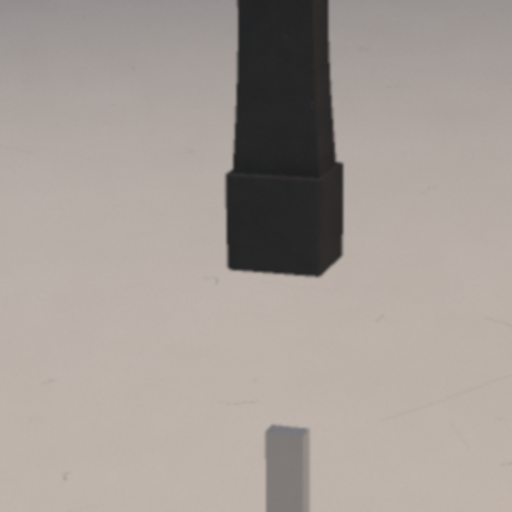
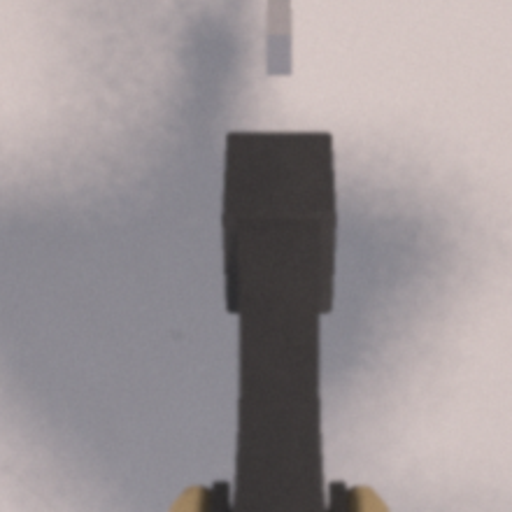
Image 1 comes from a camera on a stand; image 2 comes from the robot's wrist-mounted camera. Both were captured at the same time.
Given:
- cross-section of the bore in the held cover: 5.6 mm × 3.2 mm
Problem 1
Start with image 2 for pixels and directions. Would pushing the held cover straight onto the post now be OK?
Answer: Yes. It's lined up and straight, so slide it straight on.

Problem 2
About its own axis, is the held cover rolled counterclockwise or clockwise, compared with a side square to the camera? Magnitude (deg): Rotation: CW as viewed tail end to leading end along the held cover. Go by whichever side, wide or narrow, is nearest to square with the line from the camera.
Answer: 0°

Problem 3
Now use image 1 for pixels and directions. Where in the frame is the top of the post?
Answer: (287,430)

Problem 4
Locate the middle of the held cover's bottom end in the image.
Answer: (285,263)

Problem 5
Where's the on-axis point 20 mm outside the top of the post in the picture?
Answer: (285,284)

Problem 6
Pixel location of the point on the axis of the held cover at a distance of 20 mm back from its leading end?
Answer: (284,105)

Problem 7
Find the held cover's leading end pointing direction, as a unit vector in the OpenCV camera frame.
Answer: [0.03, 0.92, 0.39]

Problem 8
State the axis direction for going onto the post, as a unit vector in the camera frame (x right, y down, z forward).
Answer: [0.03, 0.92, 0.39]

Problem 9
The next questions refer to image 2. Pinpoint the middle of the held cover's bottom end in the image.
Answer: (279,181)

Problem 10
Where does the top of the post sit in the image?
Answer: (279,55)

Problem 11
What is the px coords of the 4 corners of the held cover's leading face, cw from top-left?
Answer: (225,129), (332,129), (328,230), (229,230)

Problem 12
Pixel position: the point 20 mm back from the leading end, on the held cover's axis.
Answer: (279,327)

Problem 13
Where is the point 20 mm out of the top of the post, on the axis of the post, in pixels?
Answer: (279,164)

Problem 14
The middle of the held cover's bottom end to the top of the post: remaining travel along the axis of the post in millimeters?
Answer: 22.8 mm

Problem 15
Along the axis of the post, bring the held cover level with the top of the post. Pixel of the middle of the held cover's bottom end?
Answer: (279,55)

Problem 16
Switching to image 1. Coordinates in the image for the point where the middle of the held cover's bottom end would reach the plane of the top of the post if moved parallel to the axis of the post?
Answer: (287,430)
